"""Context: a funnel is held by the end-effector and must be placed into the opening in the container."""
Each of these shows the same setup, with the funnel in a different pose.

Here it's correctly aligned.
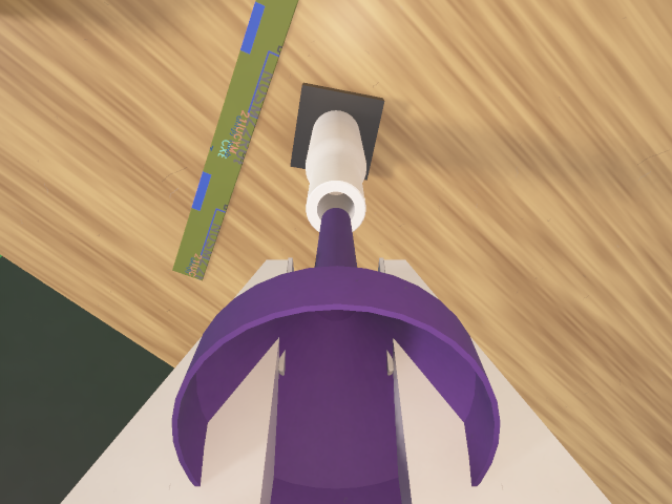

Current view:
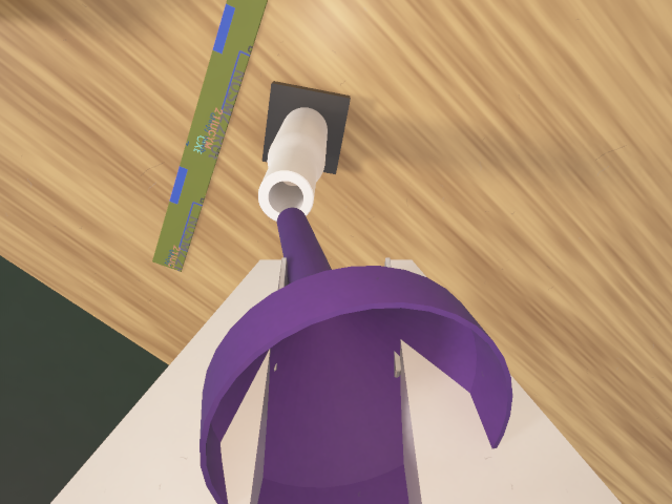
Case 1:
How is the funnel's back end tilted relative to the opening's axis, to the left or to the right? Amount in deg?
right, 12°
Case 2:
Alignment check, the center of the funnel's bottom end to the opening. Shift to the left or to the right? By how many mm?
left, 4 mm
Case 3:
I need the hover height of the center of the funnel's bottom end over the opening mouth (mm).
24 mm

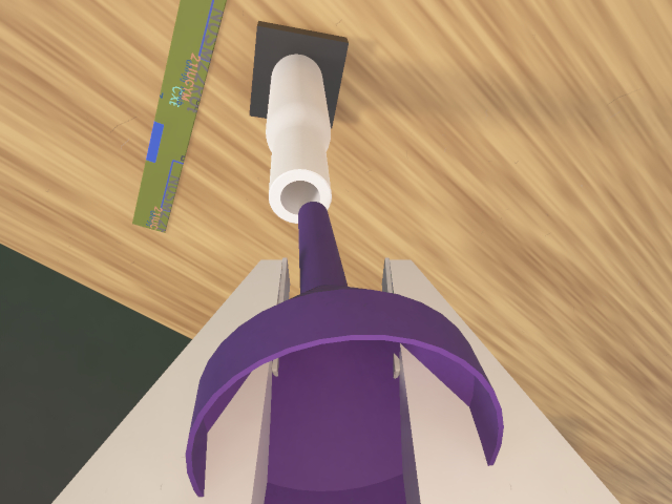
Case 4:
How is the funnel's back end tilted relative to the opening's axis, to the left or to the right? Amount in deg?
right, 2°
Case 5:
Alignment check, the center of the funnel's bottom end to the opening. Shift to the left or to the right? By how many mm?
left, 4 mm
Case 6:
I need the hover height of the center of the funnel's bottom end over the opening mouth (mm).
6 mm

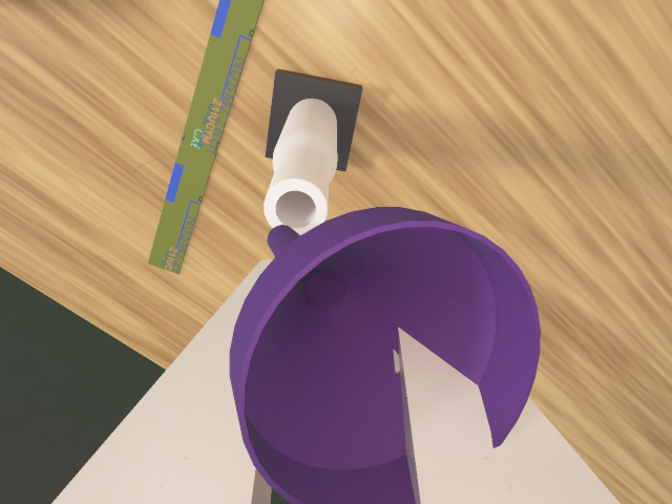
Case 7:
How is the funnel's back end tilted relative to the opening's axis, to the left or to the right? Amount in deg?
right, 15°
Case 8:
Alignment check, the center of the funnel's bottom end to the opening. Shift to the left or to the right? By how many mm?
right, 2 mm
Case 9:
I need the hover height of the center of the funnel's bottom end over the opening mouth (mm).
3 mm

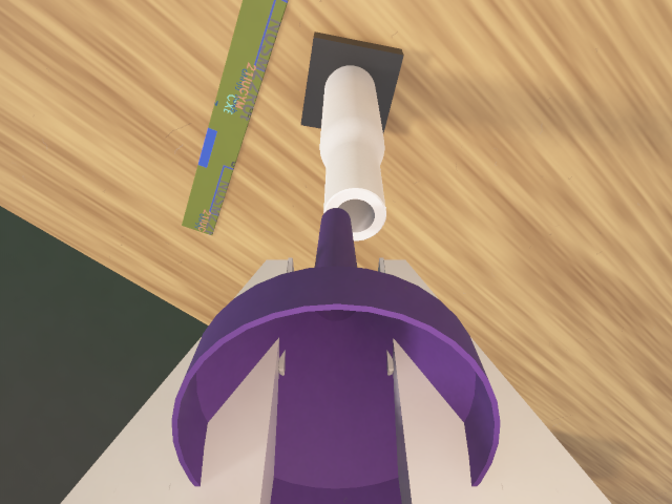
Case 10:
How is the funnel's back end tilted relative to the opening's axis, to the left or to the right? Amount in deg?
right, 1°
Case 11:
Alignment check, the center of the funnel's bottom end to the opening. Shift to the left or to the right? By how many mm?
right, 6 mm
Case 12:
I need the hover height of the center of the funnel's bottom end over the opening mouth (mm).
3 mm

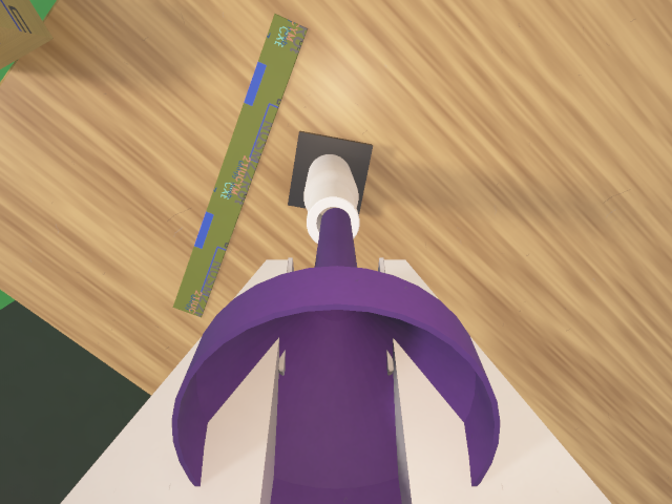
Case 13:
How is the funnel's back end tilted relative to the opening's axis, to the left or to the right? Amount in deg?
left, 1°
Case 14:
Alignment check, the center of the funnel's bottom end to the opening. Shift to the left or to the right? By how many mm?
0 mm
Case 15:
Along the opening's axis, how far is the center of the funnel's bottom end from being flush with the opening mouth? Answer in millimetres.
Hard to tell when looking along the axis: about 23 to 41 mm. A side view would help.

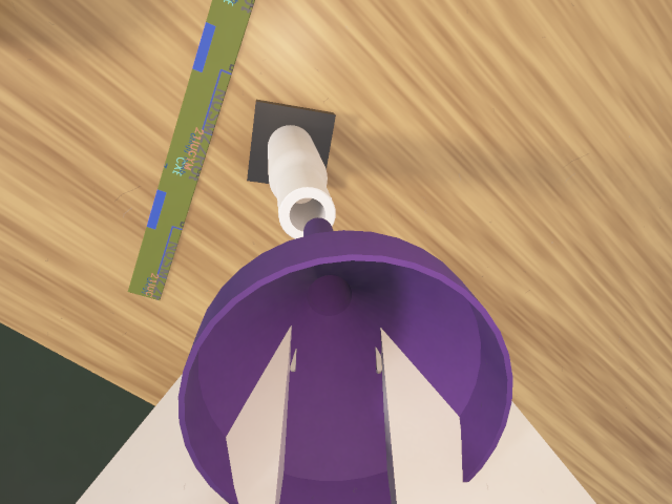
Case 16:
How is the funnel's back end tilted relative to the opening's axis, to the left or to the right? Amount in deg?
left, 2°
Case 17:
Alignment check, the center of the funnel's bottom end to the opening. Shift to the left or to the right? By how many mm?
left, 2 mm
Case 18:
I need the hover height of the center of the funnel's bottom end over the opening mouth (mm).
17 mm

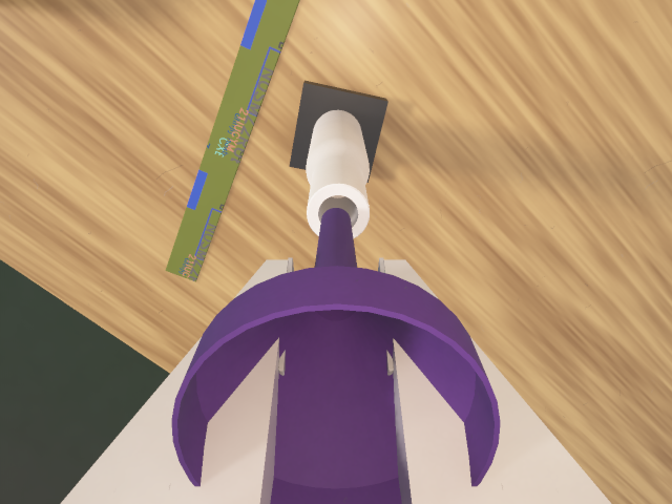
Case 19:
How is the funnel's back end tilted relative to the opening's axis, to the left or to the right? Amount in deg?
0°
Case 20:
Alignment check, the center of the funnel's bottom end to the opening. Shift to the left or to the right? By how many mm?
right, 1 mm
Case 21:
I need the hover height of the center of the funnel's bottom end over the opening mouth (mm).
2 mm
